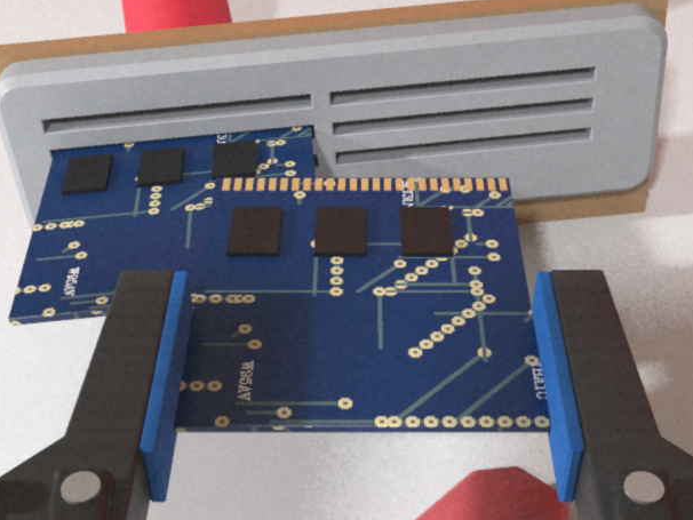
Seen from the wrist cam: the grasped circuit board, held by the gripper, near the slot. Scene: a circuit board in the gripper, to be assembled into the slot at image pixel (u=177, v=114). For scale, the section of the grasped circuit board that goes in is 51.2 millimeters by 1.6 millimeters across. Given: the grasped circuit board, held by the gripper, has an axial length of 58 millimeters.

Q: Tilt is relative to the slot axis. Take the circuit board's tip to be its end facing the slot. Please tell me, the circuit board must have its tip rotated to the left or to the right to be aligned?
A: To the left.
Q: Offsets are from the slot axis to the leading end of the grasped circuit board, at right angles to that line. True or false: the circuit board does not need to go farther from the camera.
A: False
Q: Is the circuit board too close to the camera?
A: Yes.
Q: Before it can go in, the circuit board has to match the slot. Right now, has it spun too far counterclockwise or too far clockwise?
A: clockwise
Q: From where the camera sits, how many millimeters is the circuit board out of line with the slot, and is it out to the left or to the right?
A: 33.8 mm, to the right
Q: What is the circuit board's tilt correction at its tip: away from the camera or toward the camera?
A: The tip needs 4° away from the camera.
